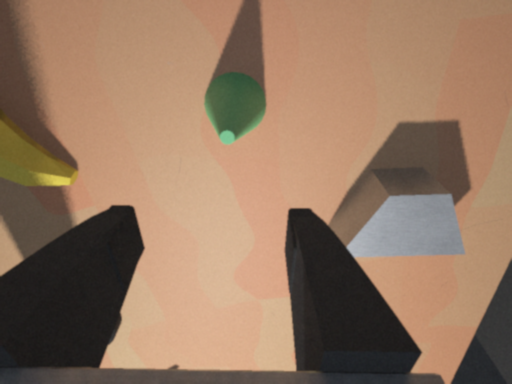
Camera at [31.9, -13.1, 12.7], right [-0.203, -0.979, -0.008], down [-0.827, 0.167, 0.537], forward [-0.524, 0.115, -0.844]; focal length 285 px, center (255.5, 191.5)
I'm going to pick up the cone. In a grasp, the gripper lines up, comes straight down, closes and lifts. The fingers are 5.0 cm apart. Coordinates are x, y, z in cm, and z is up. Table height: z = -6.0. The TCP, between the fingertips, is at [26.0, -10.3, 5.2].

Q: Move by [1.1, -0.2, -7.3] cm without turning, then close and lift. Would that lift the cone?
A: Yes
